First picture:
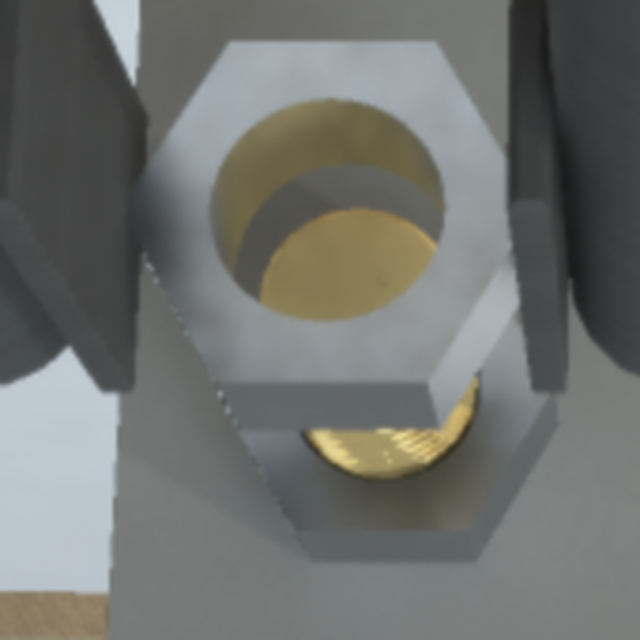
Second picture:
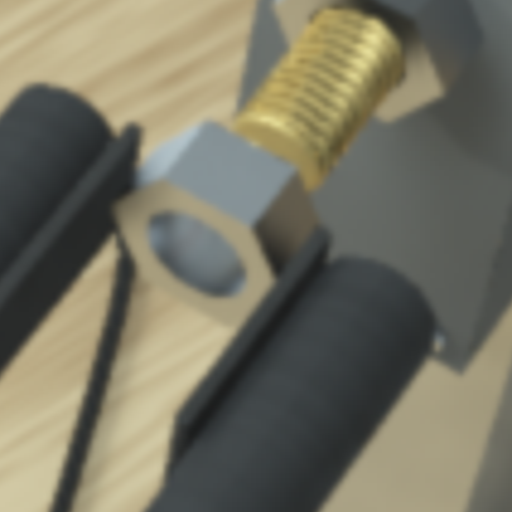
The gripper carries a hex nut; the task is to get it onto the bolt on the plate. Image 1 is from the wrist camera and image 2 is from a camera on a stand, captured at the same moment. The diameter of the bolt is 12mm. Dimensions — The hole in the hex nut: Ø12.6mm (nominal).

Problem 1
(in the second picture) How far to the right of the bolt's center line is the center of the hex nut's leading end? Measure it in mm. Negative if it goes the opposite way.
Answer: -0.1
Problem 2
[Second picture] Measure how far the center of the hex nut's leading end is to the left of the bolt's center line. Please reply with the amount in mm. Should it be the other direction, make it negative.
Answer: 0.1
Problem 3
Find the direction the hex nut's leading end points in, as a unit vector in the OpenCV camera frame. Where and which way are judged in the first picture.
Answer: [0.00, 0.28, 0.96]
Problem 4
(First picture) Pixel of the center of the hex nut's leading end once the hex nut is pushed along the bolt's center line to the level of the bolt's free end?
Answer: (357, 303)
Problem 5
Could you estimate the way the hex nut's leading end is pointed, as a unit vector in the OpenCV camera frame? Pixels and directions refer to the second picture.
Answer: [0.62, -0.61, 0.50]
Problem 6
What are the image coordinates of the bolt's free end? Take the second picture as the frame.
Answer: (273, 156)
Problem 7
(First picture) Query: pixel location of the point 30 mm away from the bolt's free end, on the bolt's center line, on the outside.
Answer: (297, 114)
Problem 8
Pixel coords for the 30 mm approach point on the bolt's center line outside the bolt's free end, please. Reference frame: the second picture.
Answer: (133, 337)
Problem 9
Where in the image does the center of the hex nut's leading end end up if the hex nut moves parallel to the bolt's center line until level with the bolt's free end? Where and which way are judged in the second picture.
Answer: (272, 155)
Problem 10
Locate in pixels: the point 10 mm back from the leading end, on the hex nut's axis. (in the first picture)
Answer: (327, 210)
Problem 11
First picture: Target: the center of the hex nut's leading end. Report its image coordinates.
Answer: (346, 268)
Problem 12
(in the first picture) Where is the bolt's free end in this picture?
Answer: (356, 299)
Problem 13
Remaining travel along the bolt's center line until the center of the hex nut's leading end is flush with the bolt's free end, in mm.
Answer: 6.5 mm
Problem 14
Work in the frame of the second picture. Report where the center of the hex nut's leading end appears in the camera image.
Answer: (243, 193)
